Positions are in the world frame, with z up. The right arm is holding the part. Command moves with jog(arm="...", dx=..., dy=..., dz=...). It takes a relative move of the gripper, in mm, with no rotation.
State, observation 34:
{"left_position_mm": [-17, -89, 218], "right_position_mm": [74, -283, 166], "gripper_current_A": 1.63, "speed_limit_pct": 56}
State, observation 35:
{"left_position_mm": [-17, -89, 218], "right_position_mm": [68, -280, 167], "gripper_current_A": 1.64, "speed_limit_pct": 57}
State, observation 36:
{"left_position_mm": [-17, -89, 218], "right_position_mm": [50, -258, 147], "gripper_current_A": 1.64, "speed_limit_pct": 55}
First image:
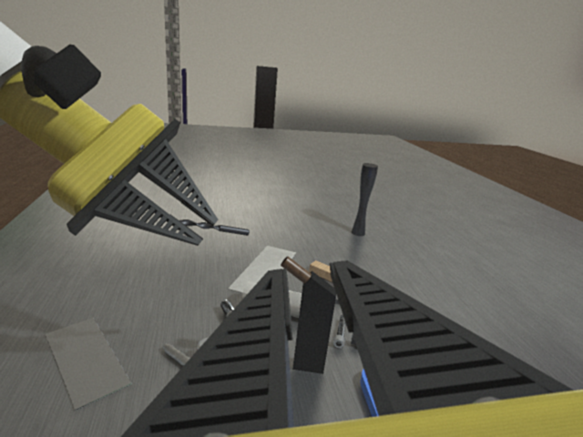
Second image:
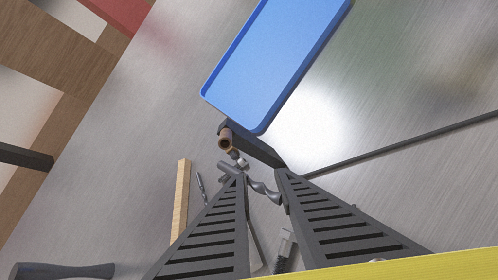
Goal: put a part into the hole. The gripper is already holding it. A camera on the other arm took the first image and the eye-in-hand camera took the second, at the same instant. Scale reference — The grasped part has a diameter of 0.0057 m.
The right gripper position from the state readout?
[50, -258, 147]
